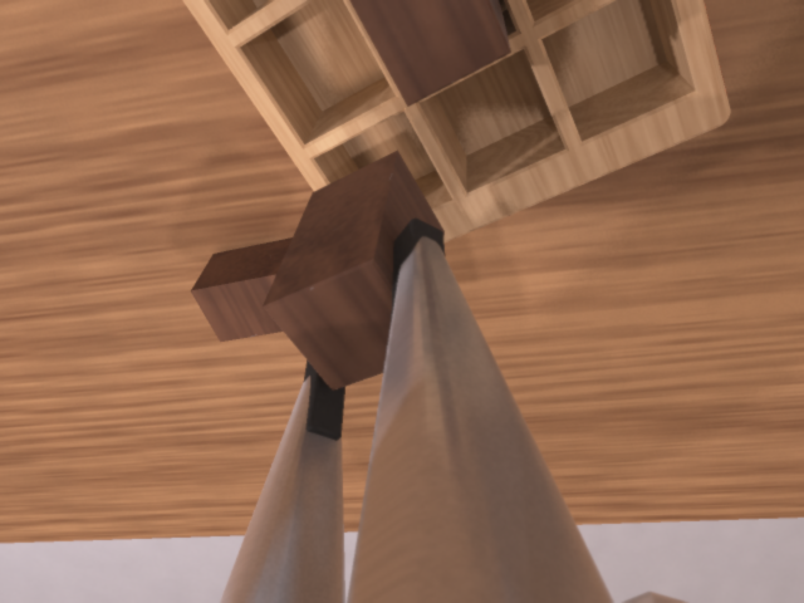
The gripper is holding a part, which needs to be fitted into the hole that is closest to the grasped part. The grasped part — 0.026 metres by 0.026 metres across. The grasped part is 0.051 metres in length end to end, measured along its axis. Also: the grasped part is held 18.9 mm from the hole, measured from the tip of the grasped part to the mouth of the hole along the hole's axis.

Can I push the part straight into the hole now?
Yes. It's lined up and straight, so slide it straight in.
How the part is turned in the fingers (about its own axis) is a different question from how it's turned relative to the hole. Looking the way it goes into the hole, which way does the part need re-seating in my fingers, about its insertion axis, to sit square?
Counterclockwise
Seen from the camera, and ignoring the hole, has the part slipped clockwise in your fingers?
Yes
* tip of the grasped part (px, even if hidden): (379, 211)
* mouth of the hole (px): (383, 180)
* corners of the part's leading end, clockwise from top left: (315, 192), (397, 152), (441, 229), (364, 262)
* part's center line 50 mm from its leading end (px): (351, 330)
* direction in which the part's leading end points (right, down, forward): [0.08, -0.60, 0.79]
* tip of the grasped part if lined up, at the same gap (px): (376, 211)
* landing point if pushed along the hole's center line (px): (386, 179)
